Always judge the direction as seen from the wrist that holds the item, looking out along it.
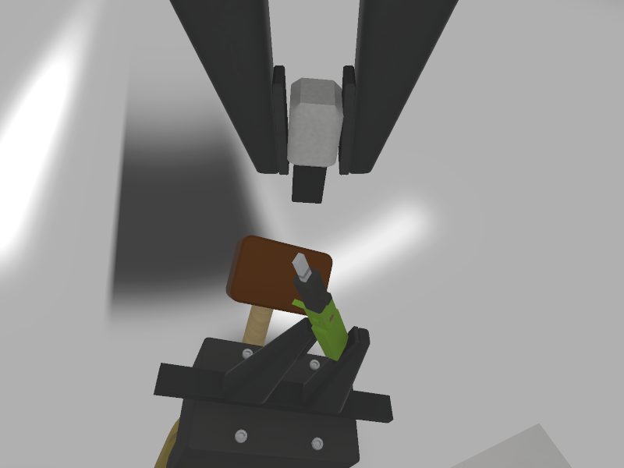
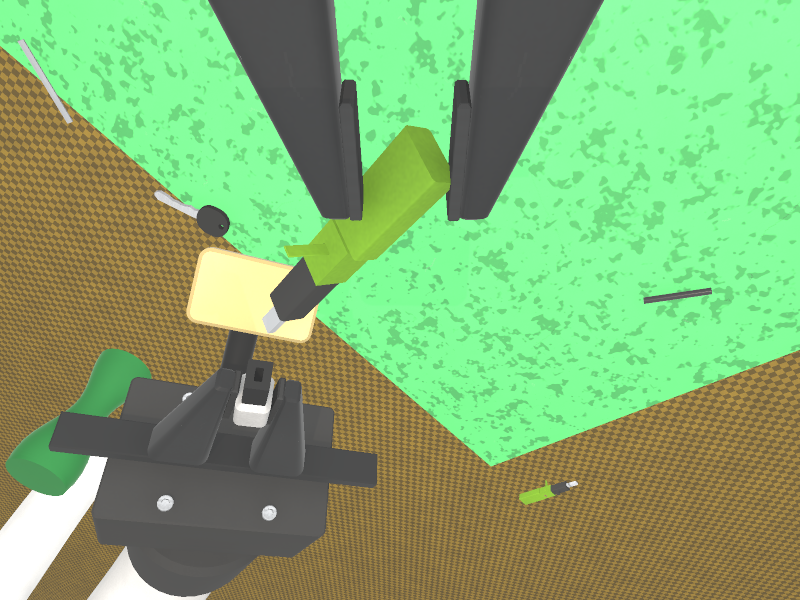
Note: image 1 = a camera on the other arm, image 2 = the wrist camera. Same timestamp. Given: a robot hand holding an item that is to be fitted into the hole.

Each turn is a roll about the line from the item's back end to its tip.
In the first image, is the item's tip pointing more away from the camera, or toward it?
Toward
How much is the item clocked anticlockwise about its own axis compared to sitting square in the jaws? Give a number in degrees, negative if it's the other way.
31
